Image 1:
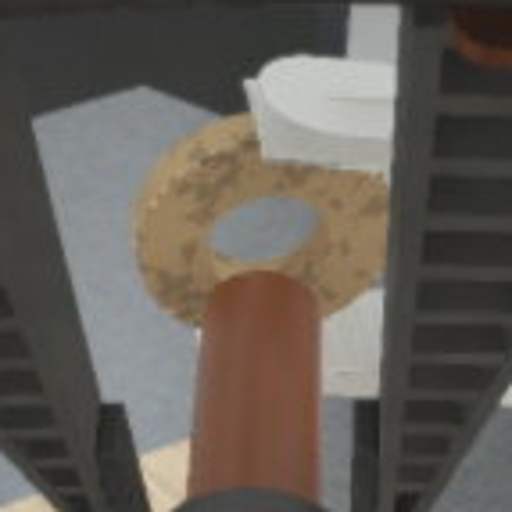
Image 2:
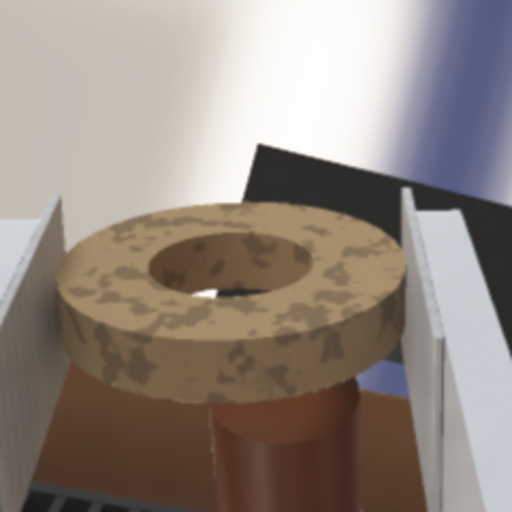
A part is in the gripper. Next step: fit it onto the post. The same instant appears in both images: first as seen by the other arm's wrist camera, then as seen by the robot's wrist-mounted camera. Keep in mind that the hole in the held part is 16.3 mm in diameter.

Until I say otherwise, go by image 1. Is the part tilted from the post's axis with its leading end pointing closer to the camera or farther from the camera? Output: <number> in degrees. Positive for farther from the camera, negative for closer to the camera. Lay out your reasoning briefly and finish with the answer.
Leading end at (267, 245)
10 mm back along its center line: (256, 198)
If it were straight, that would be at (270, 199)
The difference has a component of 1.0 px closer to the camera
At about 5.79 px/mm, that's 1.0 / 5.79 = 0.2 mm
Its rear end leans asin(0.2 / 10) = 1° that way, so its leading end points farther from the camera
Answer: 1

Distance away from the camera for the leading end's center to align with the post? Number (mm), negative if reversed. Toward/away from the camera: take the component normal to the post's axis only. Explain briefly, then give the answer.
Image 1: leading end at (267, 245), post at (262, 316)
Image 2: leading end at (233, 321), post at (283, 393)
Let g be the gap along the axis, d the offset away from image 1's camera, and s the offset to the right in image 1
s ≈ 0.2 mm
In image 1 it looks 9.4 mm out along the axis: 0.67 g - 0.74 d = 9.4
In image 2 it looks -4.7 mm across the axis (right is positive): 0.98 d - 0.2 s = -4.7
Solving: g = 8.8 mm, d = -4.8 mm
Answer: 4.8

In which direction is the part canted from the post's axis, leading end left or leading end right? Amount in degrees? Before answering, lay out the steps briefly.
Leading end at (267, 245)
10 mm back along its center line: (256, 198)
If it were straight, that would be at (270, 199)
The difference has a component of 13.8 px left
At about 7.38 px/mm, that's 13.8 / 7.38 = 1.9 mm
Its rear end leans asin(1.9 / 10) = 11° that way, so its leading end points right
Answer: right, 11°

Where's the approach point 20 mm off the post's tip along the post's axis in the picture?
(267, 221)

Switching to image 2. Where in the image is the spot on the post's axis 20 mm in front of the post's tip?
(275, 228)

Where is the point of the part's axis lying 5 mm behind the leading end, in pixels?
(231, 275)

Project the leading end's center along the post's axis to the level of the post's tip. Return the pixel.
(238, 390)

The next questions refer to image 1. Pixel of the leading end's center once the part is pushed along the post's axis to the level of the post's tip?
(265, 288)

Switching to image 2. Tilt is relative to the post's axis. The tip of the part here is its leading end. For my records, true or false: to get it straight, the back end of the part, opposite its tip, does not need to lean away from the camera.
True
